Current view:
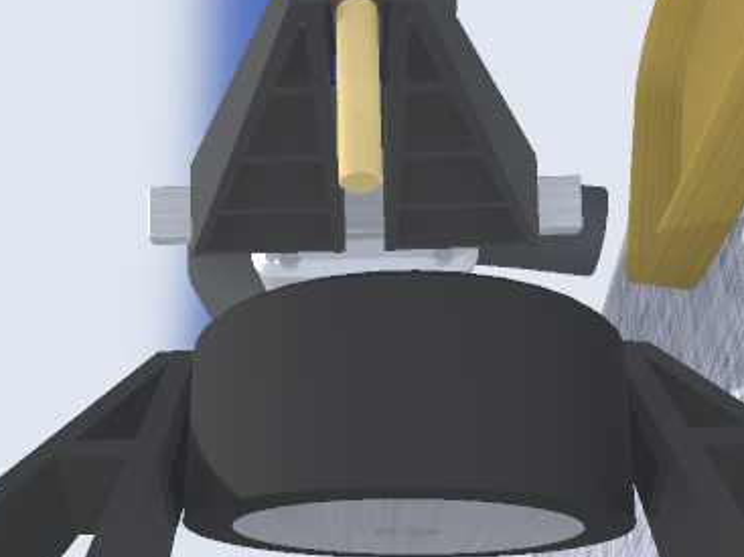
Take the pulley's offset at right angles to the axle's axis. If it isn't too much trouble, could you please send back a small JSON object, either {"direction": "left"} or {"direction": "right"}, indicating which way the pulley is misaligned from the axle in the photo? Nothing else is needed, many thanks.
{"direction": "right"}
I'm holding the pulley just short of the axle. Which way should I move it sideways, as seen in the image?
Left.
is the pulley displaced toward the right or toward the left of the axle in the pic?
toward the right
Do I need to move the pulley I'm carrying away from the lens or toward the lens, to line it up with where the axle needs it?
I need to move it away from the lens.
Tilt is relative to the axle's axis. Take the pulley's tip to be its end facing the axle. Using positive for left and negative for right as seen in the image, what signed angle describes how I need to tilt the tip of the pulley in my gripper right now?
2°
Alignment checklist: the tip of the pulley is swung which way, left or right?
right
